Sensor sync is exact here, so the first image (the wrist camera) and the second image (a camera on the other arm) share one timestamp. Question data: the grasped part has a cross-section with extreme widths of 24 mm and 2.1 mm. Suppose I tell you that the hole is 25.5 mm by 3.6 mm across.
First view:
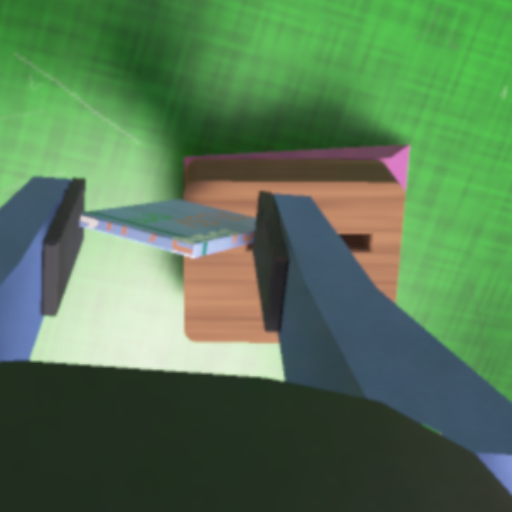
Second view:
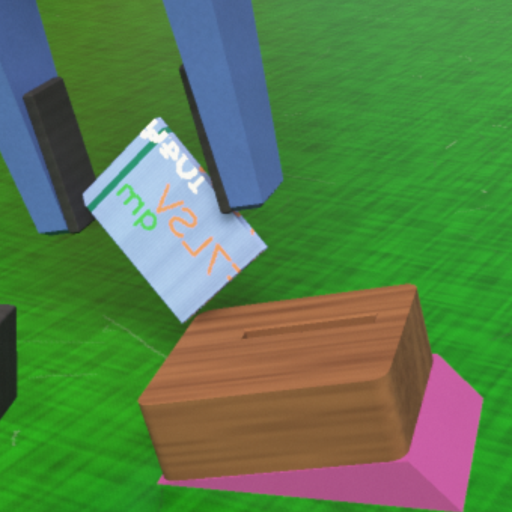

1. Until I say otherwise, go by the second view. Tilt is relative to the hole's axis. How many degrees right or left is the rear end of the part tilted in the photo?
23° left.
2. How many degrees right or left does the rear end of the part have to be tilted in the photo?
23° right.
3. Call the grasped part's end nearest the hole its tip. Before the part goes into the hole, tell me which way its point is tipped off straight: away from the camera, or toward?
Toward
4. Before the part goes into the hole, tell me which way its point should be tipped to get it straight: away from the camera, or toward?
Away
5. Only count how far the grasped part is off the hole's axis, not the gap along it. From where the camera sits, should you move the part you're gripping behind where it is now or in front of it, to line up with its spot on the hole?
In front
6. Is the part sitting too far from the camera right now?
Yes
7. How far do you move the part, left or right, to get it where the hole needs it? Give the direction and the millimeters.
12.8 mm right
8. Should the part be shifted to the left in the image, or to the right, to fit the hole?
It should be shifted to the right.
